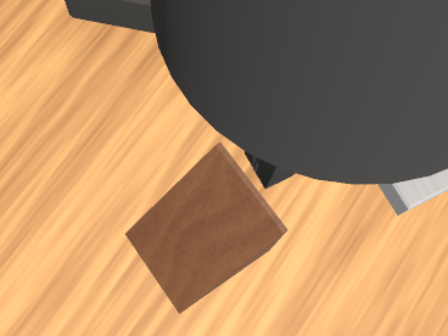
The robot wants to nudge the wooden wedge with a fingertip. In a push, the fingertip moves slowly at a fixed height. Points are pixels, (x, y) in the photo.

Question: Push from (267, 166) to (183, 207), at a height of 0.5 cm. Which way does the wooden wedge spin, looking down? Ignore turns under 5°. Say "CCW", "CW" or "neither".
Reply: CCW
